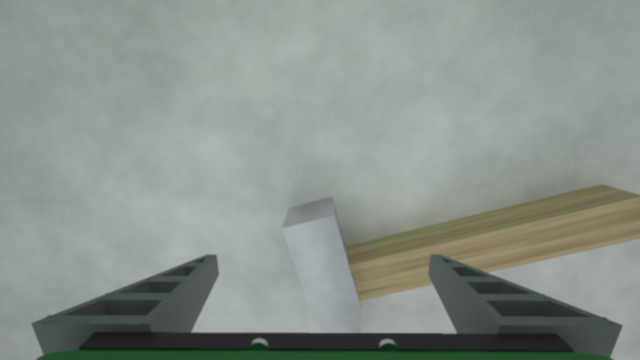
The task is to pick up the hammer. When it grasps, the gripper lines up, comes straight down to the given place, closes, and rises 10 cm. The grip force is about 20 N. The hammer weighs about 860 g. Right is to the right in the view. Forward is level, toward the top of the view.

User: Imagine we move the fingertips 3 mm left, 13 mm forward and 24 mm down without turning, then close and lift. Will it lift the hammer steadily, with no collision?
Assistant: No.

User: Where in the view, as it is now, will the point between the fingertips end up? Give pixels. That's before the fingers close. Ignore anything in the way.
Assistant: [318, 216]

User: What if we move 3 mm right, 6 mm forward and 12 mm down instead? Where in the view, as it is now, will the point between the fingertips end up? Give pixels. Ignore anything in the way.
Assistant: [329, 239]

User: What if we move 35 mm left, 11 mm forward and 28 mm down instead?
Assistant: [260, 216]

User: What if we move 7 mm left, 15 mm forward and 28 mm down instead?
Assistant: [310, 211]

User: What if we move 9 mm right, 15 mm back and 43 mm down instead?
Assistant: [337, 245]
